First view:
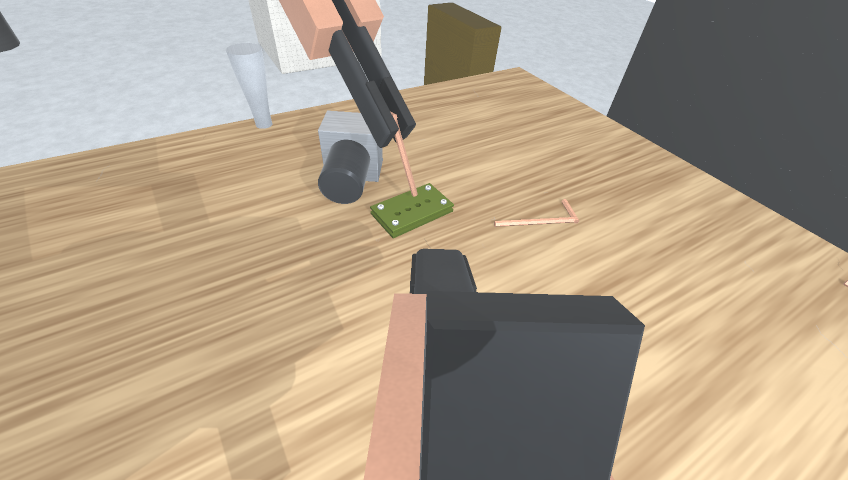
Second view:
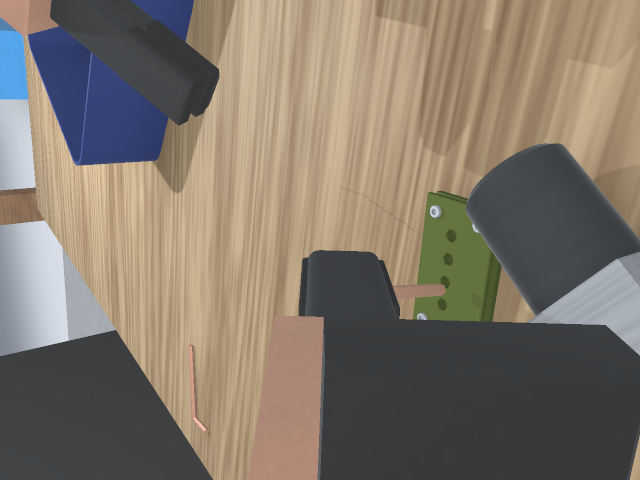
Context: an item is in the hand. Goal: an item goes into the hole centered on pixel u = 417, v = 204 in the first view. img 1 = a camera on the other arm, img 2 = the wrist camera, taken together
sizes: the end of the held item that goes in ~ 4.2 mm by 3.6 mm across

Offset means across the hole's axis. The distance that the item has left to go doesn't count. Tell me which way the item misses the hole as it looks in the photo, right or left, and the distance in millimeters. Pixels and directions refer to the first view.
Left, 2 millimeters

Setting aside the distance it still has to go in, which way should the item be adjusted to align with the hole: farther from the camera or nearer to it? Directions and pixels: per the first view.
Nearer

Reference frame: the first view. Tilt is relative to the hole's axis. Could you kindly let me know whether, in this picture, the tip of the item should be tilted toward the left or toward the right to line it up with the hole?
The tip should be tilted toward the left.

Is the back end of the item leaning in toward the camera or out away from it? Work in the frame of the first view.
toward

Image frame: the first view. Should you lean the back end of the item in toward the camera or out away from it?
away
